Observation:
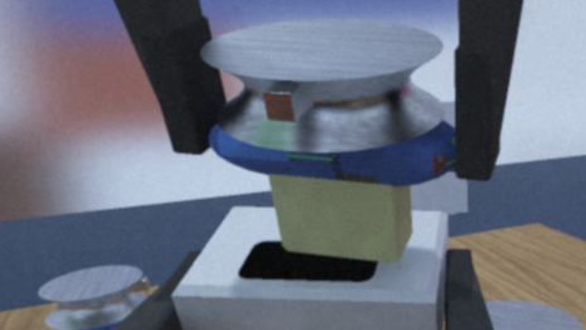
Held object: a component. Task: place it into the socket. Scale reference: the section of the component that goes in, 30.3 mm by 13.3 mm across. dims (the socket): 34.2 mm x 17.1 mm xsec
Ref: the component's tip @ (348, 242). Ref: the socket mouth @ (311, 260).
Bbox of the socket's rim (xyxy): [233, 240, 383, 282]
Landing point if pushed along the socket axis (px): (351, 260)
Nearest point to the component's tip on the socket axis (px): (308, 242)
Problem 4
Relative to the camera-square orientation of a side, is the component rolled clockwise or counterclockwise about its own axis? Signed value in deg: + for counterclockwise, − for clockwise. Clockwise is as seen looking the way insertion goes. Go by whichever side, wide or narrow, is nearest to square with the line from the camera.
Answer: -24
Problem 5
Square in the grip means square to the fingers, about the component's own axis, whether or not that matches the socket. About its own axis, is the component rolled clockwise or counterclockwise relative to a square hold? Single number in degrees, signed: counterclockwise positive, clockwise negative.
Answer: 0
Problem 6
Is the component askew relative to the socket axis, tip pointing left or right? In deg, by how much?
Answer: 0°
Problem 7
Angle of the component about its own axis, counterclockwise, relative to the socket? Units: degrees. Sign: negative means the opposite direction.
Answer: -8
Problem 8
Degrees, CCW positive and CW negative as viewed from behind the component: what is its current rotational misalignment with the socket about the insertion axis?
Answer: -8°
